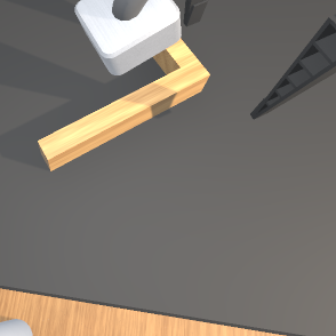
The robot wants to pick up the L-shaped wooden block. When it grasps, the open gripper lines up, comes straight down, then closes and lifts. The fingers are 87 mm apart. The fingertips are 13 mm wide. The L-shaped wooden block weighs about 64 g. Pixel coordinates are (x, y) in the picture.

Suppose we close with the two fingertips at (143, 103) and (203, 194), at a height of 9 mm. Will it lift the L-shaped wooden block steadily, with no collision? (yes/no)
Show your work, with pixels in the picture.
Way in: a finger hits the L-shaped wooden block at (152, 88).
Answer: no
